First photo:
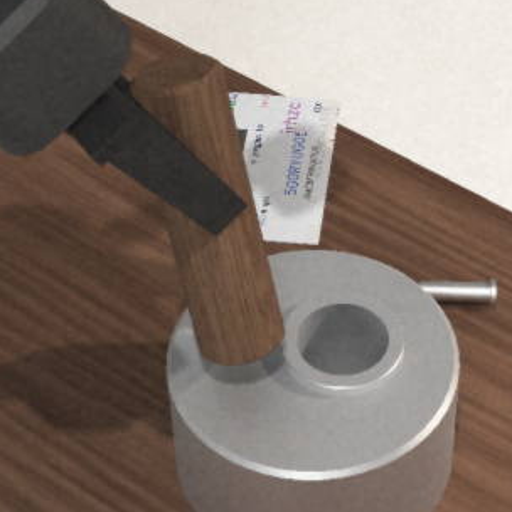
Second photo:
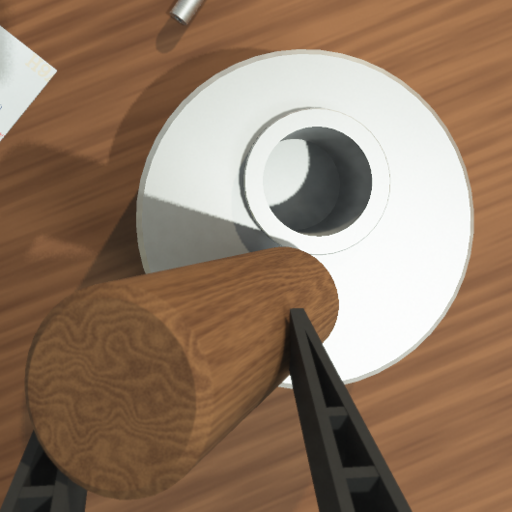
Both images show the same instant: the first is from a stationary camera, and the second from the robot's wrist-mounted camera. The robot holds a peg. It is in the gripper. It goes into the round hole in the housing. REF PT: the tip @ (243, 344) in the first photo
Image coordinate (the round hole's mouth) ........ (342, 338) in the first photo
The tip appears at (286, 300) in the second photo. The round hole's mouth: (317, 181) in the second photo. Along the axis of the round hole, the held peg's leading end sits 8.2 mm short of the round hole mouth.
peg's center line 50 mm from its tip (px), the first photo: (211, 219)
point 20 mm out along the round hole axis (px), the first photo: (342, 302)
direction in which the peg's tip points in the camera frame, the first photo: [0.18, 0.87, 0.47]
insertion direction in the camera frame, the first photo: [-0.01, 0.68, 0.73]
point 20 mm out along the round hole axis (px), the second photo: (331, 179)
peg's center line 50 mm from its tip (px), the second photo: (230, 329)
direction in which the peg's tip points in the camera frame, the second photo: [0.35, 0.06, 0.93]
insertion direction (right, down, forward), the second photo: [-0.02, 0.05, 1.00]
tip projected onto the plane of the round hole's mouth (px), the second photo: (282, 296)
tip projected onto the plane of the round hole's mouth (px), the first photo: (244, 358)

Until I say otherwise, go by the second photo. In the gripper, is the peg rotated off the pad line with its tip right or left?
right

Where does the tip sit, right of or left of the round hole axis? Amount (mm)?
left, 10.7 mm

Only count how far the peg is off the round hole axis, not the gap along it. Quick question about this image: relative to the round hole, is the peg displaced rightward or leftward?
It's displaced leftward.

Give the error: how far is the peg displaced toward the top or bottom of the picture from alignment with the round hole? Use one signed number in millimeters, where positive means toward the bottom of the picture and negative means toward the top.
+33.8 mm

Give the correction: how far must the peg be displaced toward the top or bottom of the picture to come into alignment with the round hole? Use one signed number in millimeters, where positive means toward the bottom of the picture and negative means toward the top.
-33.8 mm

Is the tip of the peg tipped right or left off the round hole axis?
right

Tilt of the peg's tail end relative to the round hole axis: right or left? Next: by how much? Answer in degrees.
left, 22°

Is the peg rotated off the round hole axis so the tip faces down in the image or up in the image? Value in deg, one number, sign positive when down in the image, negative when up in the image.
+1
